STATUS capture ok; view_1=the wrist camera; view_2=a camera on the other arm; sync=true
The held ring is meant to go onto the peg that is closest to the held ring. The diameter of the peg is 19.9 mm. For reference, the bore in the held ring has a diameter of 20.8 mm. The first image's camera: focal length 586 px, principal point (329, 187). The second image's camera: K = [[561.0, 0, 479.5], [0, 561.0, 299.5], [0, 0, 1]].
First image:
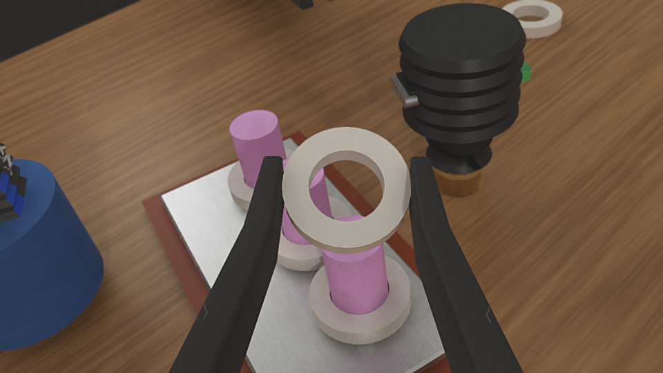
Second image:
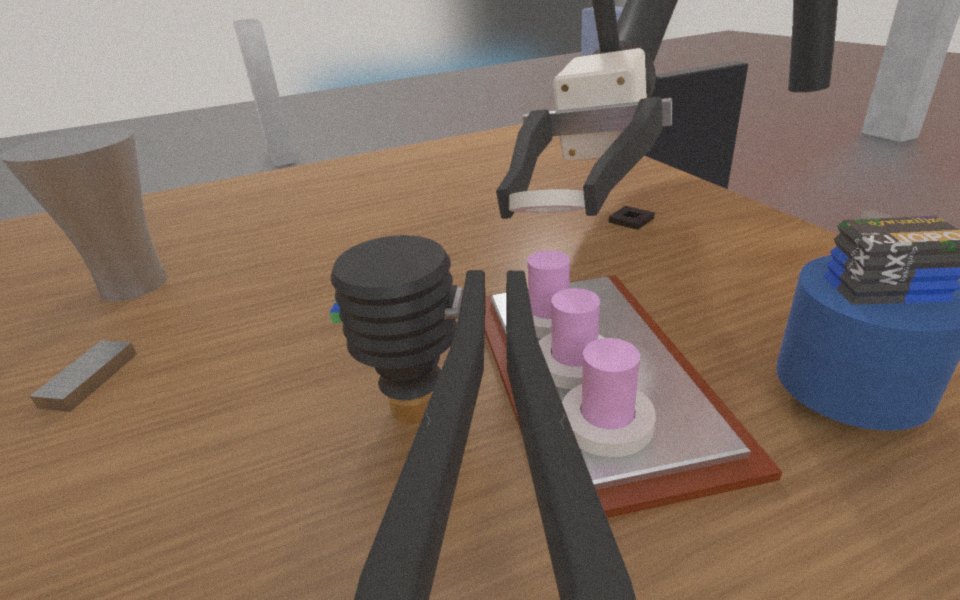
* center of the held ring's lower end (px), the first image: (346, 193)
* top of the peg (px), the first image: (351, 237)
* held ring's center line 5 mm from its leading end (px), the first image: (346, 187)
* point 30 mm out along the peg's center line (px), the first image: (339, 166)
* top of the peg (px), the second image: (548, 259)
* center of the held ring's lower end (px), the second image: (548, 209)
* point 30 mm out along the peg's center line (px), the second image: (548, 200)
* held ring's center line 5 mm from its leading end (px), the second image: (548, 198)
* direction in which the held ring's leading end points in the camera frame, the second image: [0.02, 1.00, 0.07]
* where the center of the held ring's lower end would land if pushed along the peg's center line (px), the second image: (548, 255)
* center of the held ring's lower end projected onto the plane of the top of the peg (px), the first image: (354, 248)
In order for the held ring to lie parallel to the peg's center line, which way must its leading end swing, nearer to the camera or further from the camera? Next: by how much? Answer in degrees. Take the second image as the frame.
28 deg further
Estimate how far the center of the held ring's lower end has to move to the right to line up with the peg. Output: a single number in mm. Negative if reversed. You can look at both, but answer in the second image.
0.0
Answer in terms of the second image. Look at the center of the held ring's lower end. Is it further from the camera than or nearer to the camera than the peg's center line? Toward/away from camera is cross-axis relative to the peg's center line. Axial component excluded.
further
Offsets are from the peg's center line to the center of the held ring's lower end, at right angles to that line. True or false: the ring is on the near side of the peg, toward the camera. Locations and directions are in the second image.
False
